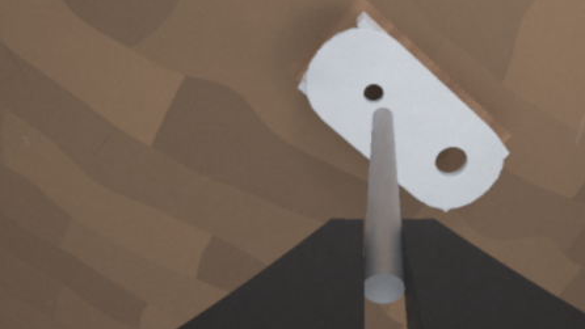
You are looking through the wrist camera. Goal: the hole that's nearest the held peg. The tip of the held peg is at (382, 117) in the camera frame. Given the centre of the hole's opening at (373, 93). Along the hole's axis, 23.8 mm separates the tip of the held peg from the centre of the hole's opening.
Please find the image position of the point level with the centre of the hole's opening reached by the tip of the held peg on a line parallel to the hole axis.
(379, 91)

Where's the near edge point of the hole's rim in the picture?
(372, 83)

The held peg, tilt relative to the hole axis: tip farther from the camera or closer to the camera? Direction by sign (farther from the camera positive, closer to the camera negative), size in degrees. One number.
+0.2

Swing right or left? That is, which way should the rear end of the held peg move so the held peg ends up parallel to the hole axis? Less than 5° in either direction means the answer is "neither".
neither

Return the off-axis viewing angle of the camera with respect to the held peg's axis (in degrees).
20.3
